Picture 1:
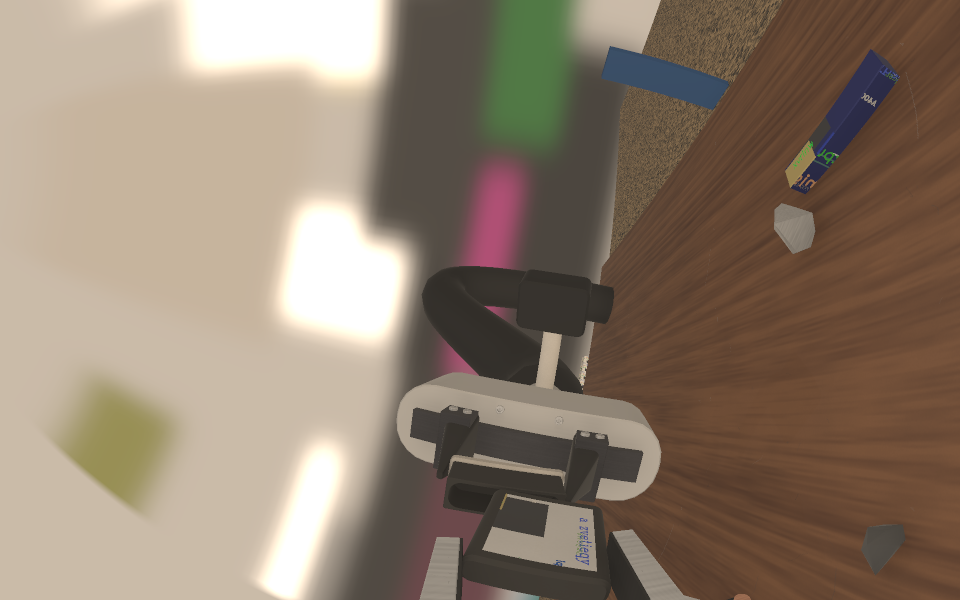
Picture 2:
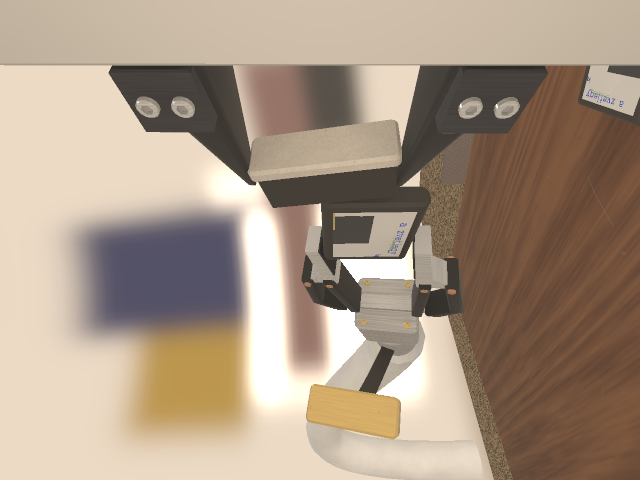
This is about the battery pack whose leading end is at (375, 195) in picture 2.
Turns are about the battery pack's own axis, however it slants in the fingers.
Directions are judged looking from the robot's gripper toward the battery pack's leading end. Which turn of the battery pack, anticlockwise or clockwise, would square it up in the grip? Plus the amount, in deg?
anticlockwise, 8 degrees
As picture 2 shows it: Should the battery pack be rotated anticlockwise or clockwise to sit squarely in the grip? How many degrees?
clockwise, 8 degrees
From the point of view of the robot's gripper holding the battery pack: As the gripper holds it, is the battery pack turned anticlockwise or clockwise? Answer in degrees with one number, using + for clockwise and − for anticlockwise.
8
